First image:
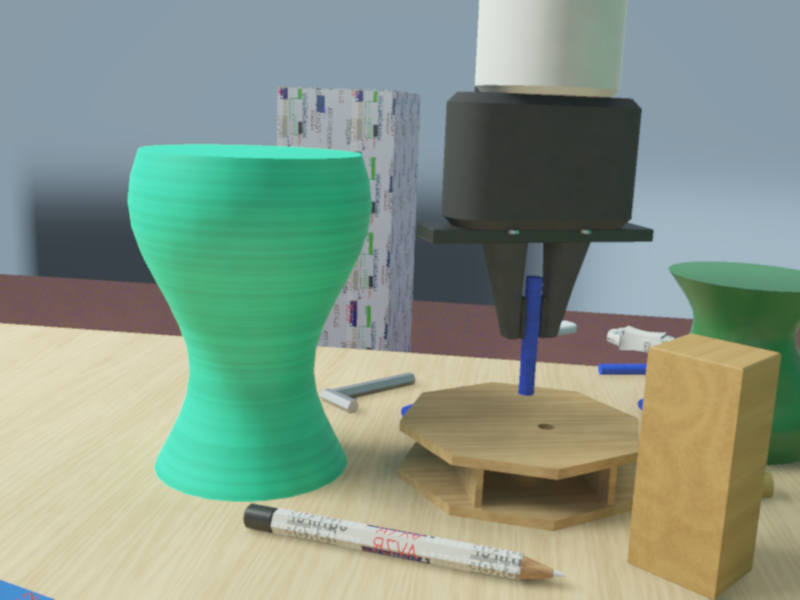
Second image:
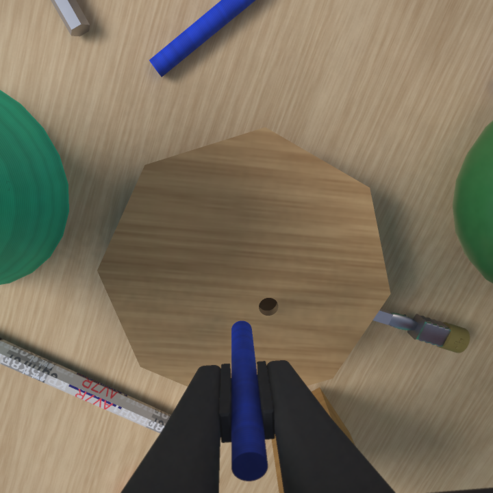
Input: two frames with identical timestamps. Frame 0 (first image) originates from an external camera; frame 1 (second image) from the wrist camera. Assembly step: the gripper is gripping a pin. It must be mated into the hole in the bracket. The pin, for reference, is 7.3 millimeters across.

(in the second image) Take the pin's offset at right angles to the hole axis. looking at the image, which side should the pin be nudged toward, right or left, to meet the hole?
right

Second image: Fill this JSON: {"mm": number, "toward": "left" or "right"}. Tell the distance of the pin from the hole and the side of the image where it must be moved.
{"mm": 11, "toward": "right"}

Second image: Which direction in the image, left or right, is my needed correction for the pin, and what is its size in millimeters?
Right, 11 mm
